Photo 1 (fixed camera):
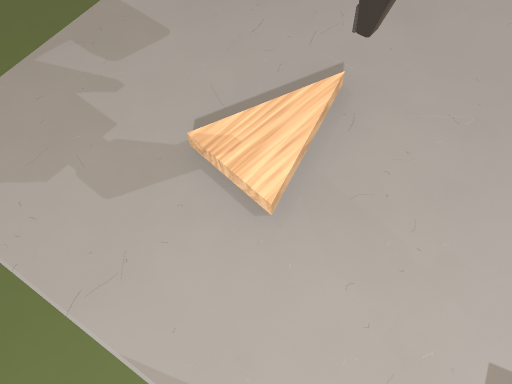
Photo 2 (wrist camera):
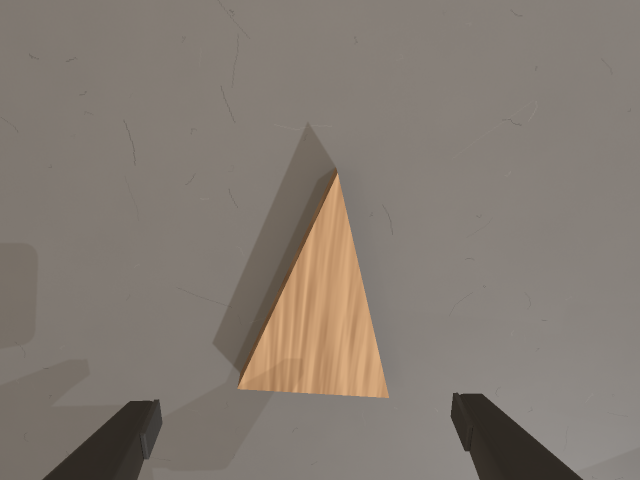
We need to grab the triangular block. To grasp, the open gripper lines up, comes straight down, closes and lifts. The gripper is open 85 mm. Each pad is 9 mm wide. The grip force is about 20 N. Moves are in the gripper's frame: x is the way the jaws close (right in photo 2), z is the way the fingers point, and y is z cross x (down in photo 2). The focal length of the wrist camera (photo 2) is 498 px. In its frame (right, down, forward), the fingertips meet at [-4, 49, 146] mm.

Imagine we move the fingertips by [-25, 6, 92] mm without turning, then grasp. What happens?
A finger hits the triangular block on the way in.
